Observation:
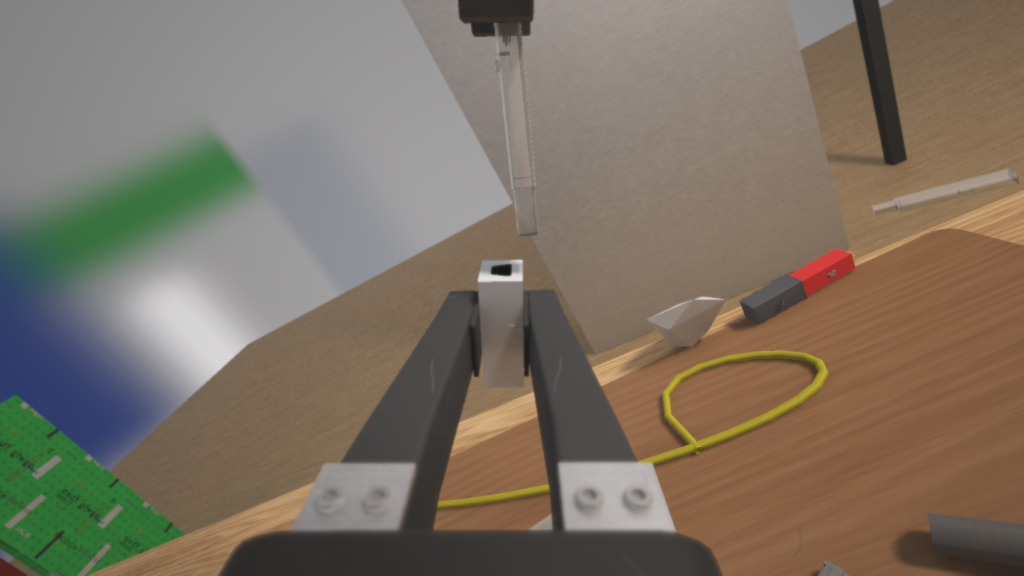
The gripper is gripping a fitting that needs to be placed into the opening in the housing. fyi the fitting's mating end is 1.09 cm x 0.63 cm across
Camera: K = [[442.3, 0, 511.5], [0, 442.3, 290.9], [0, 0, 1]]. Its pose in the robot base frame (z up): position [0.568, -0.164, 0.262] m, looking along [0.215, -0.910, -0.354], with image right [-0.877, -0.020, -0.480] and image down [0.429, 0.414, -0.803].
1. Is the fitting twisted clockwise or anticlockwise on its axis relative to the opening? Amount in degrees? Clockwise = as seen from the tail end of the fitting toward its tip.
4° anticlockwise
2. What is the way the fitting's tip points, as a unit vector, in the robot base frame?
[0.37, 0.21, -0.91]
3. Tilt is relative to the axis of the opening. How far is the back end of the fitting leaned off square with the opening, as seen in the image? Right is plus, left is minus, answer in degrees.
-5°
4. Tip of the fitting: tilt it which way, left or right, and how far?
5° to the left
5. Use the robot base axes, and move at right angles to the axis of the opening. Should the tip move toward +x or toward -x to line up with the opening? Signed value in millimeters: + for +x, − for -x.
8.1
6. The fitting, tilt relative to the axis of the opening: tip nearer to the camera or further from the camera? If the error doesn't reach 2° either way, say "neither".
nearer
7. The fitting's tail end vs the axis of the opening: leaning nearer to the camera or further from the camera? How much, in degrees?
12° further
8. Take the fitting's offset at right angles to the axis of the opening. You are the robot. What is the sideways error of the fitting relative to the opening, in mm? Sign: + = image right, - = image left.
+9.2 mm
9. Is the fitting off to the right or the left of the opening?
It's off to the right.
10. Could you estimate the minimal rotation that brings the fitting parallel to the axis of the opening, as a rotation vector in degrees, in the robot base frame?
[-11, -5, -6]
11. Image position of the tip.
(528, 234)
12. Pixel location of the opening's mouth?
(501, 270)
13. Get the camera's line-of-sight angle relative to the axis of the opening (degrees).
68
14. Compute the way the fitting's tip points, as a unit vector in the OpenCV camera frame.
[0.11, 0.97, 0.21]
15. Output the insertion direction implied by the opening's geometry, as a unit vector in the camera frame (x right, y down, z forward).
[0.02, 0.91, 0.41]
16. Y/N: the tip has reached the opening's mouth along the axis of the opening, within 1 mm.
no
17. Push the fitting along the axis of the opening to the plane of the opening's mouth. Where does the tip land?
(528, 269)
